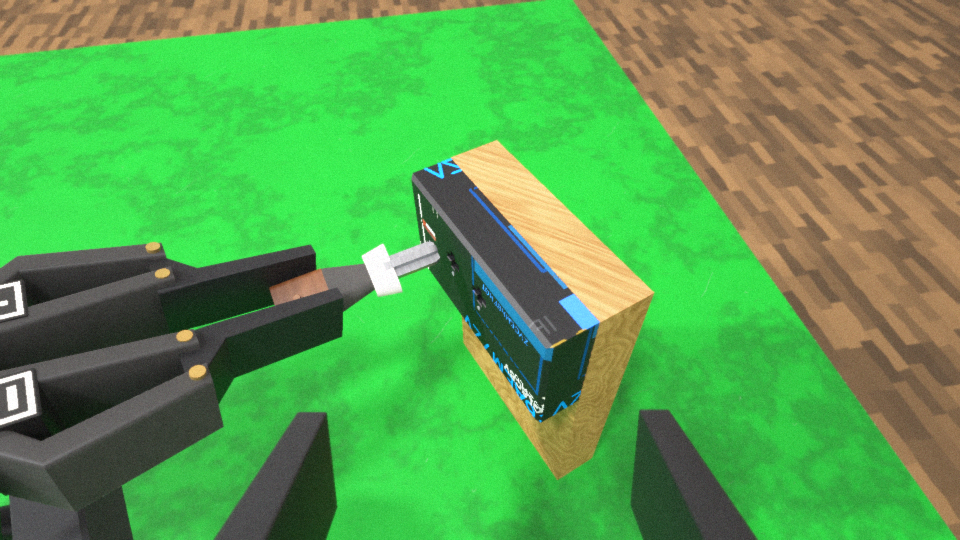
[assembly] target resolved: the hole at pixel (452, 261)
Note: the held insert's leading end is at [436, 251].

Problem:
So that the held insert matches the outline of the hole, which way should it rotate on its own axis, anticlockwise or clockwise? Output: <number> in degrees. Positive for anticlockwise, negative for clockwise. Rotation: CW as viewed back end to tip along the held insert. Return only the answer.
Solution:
20

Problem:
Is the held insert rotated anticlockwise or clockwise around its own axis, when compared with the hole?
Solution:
clockwise

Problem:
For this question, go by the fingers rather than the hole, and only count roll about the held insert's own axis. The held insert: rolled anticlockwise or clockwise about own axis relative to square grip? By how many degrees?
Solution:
20° clockwise

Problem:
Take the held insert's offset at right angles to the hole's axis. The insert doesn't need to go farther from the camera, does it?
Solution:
Yes, it does.

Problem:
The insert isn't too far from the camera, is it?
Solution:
No, it isn't.

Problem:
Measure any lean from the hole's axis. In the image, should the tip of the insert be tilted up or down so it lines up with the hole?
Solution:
up

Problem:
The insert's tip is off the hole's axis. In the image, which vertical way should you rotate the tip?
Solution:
Up

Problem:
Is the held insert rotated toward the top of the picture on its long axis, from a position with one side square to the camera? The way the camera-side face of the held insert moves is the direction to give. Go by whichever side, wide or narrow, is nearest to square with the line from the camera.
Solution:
yes

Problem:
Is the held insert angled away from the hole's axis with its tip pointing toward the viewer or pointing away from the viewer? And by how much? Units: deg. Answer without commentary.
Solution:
7° toward

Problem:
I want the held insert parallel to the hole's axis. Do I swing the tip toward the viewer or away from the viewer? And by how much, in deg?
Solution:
7° away
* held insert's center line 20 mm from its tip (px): [390, 268]
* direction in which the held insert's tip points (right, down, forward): [0.91, -0.36, 0.21]
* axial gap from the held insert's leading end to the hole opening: 5.8 mm
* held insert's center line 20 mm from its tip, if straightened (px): [392, 270]
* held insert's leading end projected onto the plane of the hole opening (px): [449, 245]
